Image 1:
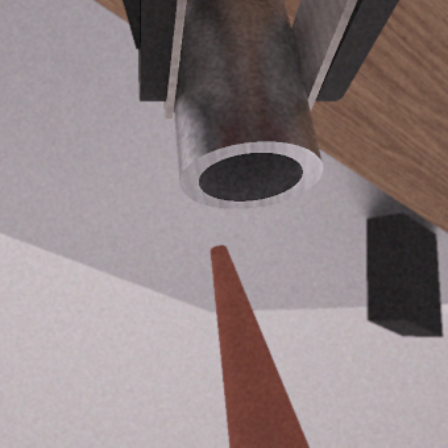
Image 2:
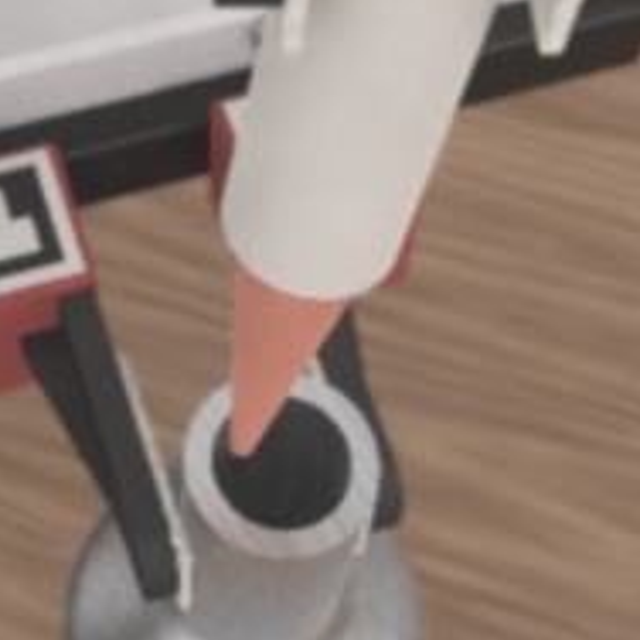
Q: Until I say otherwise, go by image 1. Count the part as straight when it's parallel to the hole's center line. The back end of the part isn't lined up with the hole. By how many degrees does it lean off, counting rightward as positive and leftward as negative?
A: +7°
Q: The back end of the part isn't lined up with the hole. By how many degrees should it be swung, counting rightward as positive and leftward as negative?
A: -7°
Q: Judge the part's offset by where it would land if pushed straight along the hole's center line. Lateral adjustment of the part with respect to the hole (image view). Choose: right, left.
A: Right
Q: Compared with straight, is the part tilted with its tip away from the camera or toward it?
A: It's tilted with its tip away from the camera.
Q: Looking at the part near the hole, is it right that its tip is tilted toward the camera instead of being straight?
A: No
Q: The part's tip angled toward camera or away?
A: away
